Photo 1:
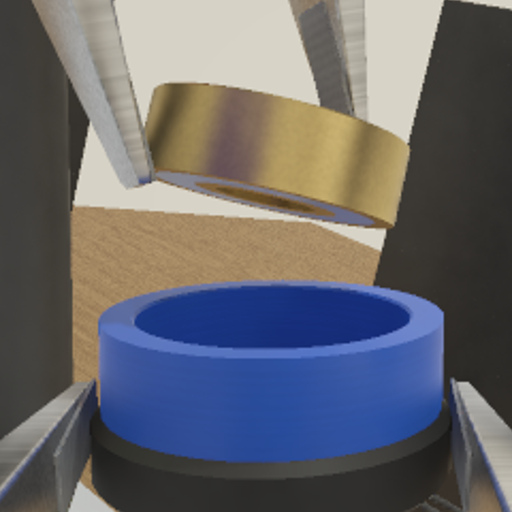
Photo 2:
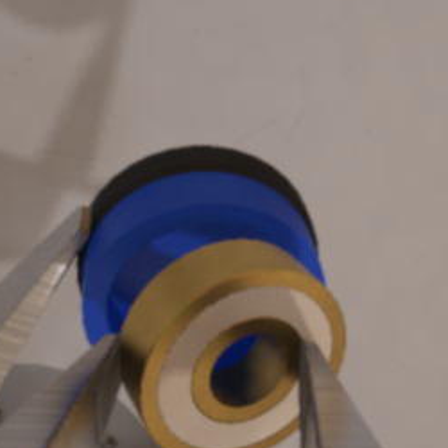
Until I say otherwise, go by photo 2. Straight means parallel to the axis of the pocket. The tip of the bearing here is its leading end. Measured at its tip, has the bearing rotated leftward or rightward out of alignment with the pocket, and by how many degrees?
Leftward, 17°

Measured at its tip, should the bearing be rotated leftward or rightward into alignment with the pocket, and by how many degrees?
Rightward, 17°

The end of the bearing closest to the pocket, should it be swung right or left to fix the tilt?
It should be swung right.

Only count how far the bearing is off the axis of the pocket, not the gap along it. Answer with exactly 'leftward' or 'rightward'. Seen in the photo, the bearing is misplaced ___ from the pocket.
rightward

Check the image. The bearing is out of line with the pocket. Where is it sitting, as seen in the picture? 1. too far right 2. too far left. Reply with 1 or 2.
1

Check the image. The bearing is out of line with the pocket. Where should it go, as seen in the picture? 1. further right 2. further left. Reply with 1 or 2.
2

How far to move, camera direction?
5.5 mm away from the camera.

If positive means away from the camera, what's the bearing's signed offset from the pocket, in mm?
-5.5 mm

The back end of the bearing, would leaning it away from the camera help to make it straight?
Yes
